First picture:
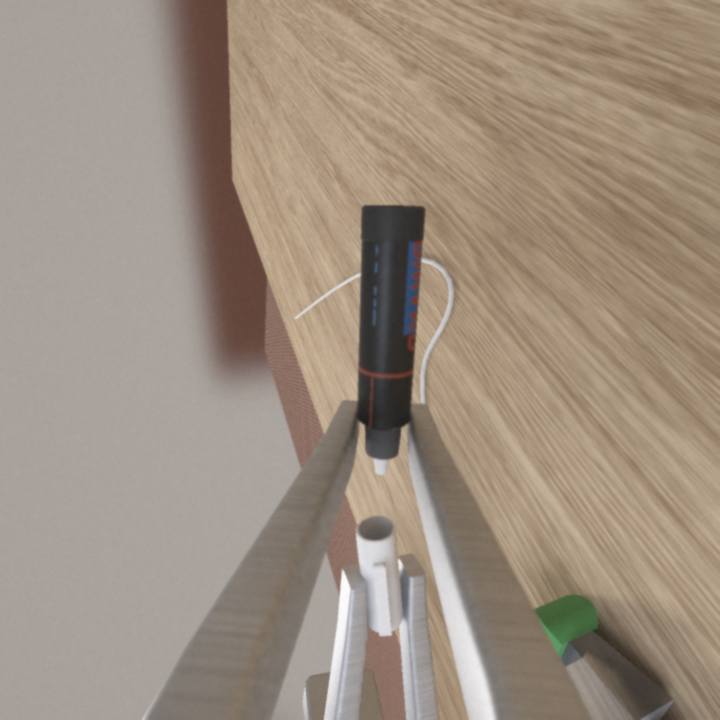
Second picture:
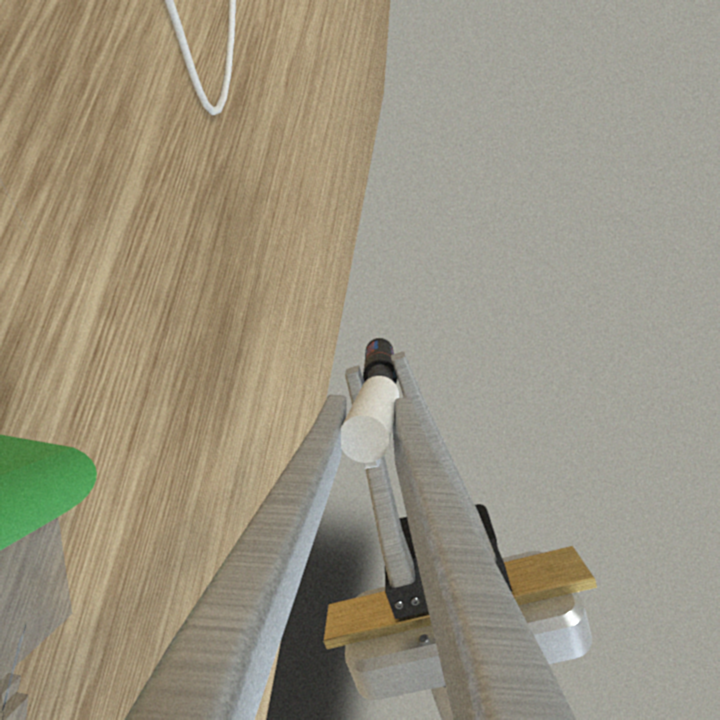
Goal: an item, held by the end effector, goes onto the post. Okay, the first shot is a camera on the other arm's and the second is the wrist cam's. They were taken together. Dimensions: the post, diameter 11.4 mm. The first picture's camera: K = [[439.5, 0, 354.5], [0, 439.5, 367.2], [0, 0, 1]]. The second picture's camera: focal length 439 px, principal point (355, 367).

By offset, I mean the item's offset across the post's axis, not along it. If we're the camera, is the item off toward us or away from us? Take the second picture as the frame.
toward us

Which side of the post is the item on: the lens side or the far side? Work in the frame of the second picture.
the lens side

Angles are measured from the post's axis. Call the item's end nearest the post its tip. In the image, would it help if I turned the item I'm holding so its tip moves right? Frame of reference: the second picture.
No

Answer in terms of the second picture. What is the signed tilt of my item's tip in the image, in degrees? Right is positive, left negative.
7°

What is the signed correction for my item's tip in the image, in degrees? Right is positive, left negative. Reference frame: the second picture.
-7°
